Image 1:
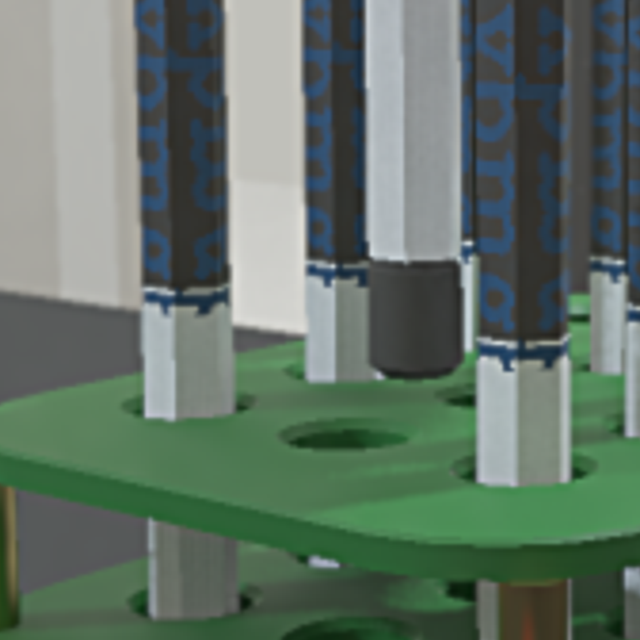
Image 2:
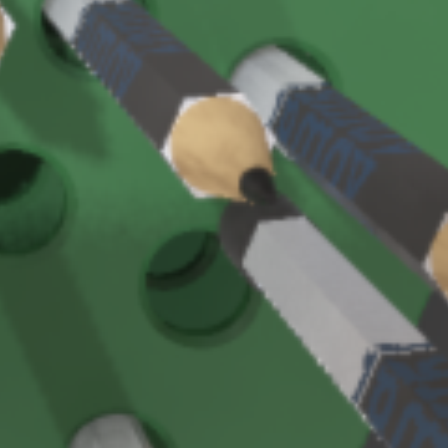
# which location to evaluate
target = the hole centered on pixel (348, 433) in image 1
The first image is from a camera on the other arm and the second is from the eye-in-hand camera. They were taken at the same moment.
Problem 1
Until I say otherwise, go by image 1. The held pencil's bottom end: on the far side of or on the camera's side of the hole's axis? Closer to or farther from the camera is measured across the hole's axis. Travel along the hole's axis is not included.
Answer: camera's side

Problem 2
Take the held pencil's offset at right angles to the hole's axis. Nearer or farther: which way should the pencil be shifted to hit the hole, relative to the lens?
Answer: Farther

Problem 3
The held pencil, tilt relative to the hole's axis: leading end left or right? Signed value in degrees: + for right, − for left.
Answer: 0
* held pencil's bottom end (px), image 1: (416, 373)
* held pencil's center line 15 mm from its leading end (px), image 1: (414, 191)
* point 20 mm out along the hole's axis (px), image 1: (345, 198)
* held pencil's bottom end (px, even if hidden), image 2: (258, 227)
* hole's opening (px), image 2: (200, 286)
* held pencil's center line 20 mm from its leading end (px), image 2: (318, 294)
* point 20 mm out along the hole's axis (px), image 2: (251, 358)
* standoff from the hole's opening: 6.3 mm
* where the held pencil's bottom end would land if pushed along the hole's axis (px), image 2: (241, 208)
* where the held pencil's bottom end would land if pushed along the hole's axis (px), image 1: (417, 448)

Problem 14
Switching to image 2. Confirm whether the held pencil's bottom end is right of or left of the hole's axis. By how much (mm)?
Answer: 3.8 mm right

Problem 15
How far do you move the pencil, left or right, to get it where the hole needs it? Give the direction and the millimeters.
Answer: 3.8 mm left
